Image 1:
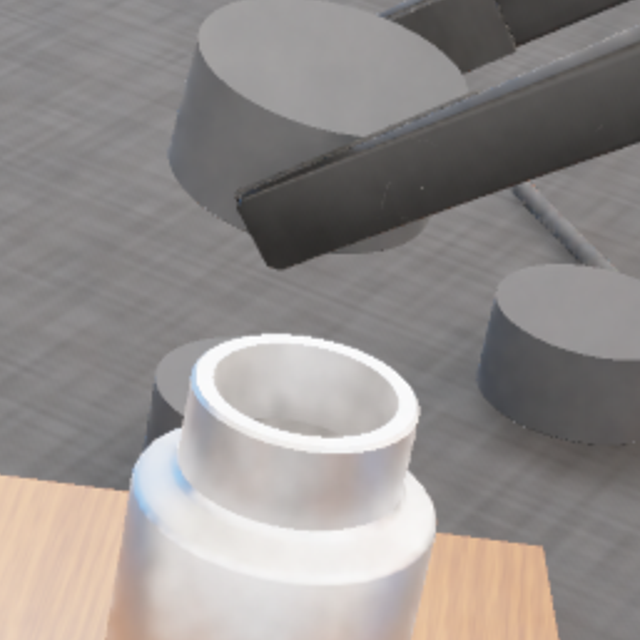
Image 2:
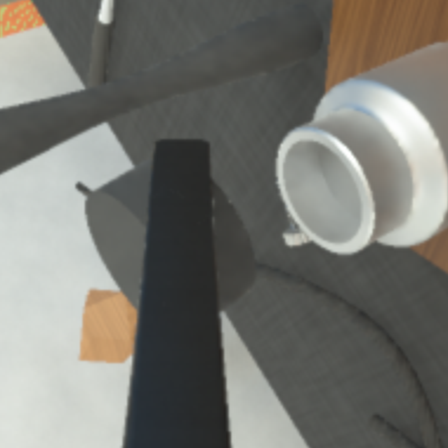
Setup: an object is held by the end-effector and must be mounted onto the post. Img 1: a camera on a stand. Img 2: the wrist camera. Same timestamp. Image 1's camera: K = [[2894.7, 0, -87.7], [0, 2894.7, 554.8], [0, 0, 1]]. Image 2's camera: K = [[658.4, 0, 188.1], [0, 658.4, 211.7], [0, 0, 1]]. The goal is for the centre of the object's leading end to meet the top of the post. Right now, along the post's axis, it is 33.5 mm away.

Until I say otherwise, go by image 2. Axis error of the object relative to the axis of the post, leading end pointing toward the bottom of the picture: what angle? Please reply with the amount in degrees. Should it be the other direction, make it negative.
-7

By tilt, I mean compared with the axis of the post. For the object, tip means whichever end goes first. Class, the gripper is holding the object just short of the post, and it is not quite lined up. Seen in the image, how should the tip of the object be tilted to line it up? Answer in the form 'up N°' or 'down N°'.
down 7°

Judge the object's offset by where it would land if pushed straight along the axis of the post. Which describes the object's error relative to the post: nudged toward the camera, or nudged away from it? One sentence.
It's nudged away from the camera.

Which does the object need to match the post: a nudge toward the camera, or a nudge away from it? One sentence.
It needs a nudge toward the camera.
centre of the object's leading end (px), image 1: [299, 180]
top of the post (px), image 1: [305, 389]
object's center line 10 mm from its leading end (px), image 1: [316, 122]
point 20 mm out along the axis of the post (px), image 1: [328, 273]
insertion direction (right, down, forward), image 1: [-0.10, 0.83, 0.54]
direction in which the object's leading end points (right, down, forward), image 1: [-0.17, 0.77, 0.61]
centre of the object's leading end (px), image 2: [199, 225]
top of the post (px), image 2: [320, 192]
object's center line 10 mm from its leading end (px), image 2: [167, 246]
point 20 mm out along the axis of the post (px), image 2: [260, 223]
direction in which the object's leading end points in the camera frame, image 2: [0.76, -0.49, 0.42]
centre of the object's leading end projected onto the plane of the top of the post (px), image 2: [302, 175]
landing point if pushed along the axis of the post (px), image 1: [262, 377]

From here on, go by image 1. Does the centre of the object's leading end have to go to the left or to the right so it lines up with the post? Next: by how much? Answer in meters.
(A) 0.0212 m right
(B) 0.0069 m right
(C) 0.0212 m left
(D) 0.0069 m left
B
